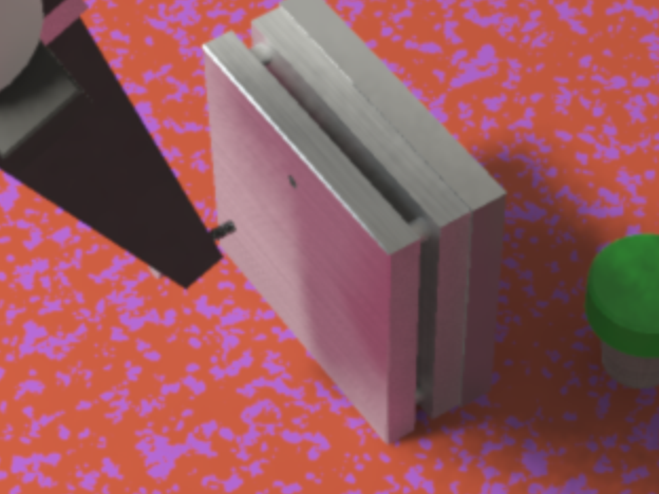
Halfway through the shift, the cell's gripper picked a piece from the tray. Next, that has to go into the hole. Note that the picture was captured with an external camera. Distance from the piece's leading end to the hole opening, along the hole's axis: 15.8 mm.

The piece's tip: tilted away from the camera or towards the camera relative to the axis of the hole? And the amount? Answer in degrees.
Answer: Hard to tell from this view: probably between 32° towards and 7° away. A closer look or another angle would help.
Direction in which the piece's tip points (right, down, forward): [0.83, -0.48, 0.29]
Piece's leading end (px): (232,225)
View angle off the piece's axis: 71°

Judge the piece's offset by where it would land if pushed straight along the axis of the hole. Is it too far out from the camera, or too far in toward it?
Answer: Too far out from the camera, 3.2 mm.
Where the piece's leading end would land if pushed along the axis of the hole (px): (293,193)
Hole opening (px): (292,182)

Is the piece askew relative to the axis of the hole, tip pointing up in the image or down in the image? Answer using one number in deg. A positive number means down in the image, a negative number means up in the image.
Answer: 0
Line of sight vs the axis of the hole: 70°
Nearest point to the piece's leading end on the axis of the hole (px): (232,213)
